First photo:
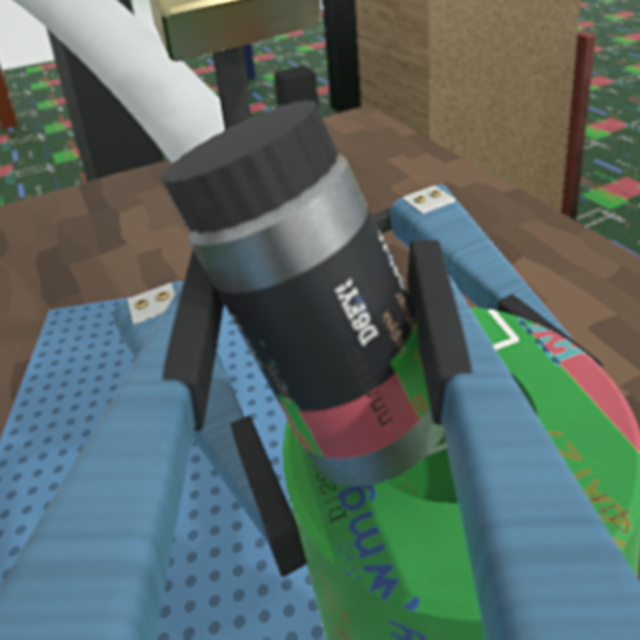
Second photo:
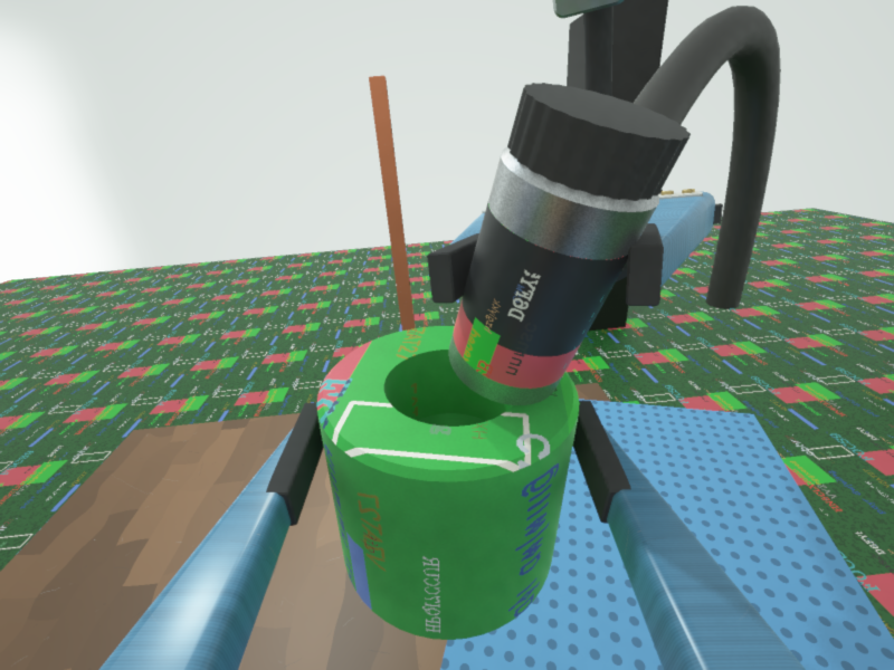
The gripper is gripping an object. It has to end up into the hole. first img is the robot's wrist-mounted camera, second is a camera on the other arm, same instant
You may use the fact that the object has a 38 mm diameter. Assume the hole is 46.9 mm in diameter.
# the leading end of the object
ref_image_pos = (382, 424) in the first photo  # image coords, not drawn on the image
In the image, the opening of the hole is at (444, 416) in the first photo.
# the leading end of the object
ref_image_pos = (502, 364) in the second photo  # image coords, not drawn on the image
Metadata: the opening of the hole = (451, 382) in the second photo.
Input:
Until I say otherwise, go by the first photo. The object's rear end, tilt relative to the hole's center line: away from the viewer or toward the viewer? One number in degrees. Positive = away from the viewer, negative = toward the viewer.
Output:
8
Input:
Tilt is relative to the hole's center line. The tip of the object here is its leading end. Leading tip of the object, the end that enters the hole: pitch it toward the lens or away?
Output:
Away
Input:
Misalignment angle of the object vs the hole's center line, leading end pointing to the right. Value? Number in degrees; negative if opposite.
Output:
16
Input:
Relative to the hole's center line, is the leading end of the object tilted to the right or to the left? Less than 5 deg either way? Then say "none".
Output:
Right
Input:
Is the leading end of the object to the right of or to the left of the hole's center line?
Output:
Left
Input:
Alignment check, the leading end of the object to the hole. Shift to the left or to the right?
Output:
Right
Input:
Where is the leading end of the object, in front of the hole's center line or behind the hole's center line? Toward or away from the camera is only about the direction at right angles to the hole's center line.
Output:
In front
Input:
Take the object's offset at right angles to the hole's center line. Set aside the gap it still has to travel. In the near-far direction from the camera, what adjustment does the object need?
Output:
Move it farther from the camera.
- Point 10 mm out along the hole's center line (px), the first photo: (441, 388)
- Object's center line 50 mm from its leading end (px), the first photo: (296, 254)
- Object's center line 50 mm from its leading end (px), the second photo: (555, 232)
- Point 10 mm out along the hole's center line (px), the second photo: (452, 357)
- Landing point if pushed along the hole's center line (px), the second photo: (501, 382)
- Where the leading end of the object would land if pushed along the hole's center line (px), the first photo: (386, 445)
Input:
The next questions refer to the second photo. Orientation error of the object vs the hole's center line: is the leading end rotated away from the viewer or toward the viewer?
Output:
Away
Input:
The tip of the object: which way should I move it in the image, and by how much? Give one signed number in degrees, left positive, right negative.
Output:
-12°
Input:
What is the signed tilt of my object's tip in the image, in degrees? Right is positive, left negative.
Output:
-12°
